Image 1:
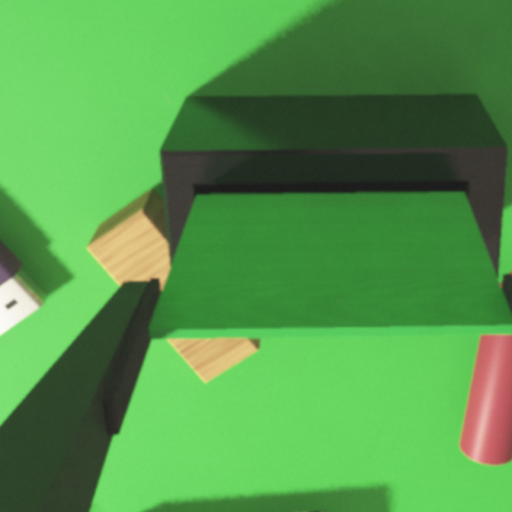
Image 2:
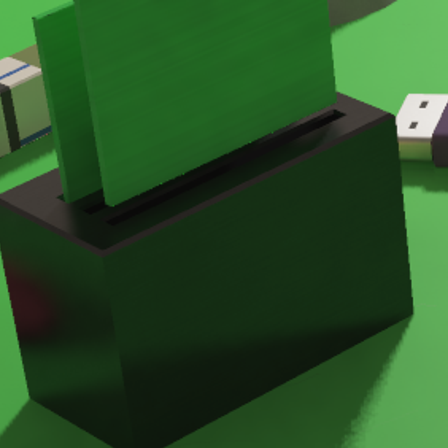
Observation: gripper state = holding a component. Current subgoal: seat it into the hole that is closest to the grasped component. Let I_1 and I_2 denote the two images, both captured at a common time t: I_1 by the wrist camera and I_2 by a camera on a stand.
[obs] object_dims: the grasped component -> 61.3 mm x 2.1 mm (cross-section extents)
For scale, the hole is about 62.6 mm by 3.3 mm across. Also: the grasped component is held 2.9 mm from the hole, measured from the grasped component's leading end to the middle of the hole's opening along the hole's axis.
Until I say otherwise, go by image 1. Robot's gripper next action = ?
It's lined up and straight, so slide it straight in.
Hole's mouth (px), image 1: (331, 191)
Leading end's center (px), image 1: (331, 197)
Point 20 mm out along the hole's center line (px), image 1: (332, 223)
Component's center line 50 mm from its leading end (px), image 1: (332, 289)
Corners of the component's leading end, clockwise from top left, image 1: (199, 194), (461, 191), (461, 200), (199, 202)
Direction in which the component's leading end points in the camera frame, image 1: [-0.03, -0.44, 0.90]
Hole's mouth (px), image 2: (226, 165)
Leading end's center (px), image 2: (224, 152)
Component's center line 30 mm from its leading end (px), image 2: (207, 18)
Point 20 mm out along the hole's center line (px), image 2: (214, 77)
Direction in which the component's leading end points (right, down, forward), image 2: [0.09, 0.80, 0.59]
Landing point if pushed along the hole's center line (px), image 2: (226, 164)
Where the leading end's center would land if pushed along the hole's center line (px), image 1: (330, 193)
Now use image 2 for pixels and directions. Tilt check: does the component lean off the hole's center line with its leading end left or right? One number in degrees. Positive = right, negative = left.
-1
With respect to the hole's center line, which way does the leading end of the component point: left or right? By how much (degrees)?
Left, 1 deg
